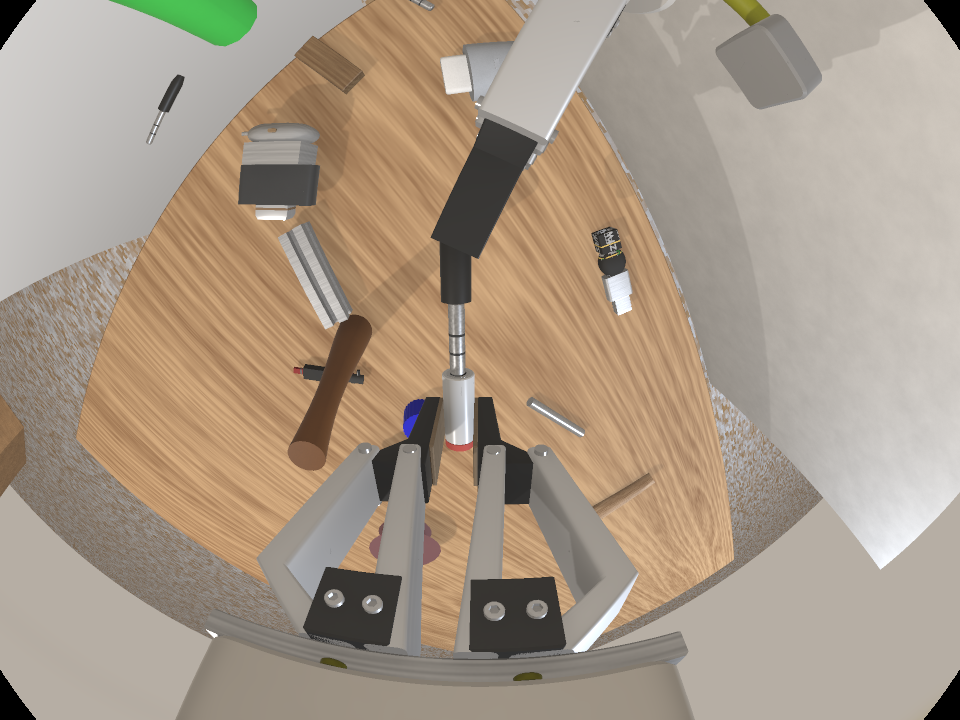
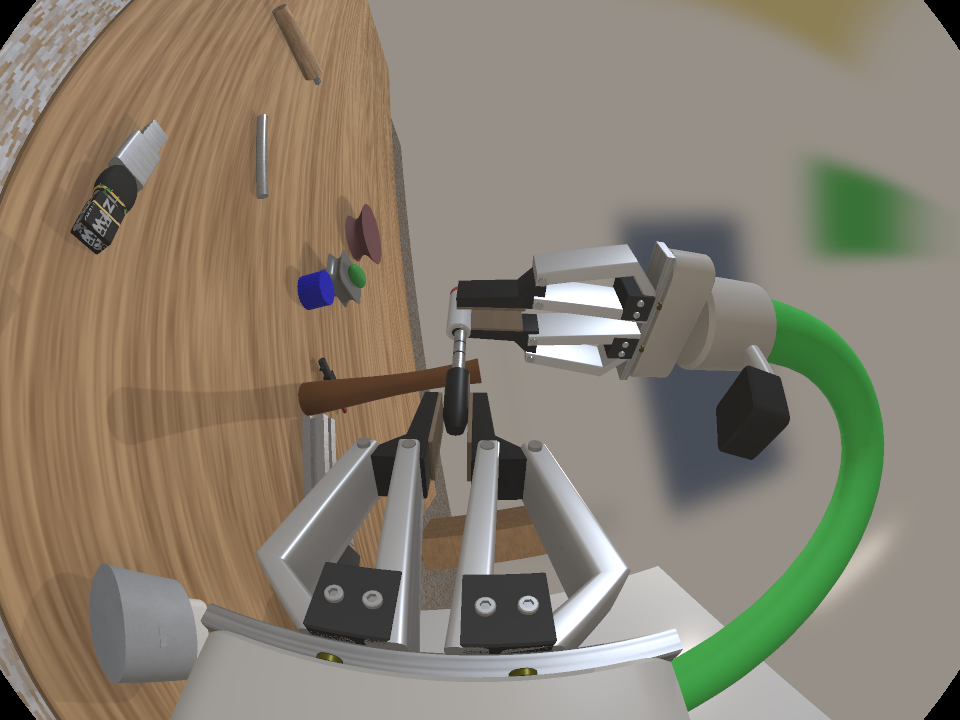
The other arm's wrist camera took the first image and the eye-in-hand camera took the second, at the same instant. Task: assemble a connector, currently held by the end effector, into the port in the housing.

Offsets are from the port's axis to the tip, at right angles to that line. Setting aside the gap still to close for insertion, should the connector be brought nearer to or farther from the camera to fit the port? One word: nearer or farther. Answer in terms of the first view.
farther

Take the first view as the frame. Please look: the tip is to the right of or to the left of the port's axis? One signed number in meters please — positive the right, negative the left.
0.000
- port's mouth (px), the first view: (458, 373)
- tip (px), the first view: (457, 373)
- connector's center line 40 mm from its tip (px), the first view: (455, 274)
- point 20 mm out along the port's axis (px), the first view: (457, 325)
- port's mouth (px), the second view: (458, 332)
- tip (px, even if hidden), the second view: (460, 332)
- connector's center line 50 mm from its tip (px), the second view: (456, 409)
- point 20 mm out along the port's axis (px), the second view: (456, 359)
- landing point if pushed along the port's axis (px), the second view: (460, 332)
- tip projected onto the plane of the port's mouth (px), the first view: (457, 374)
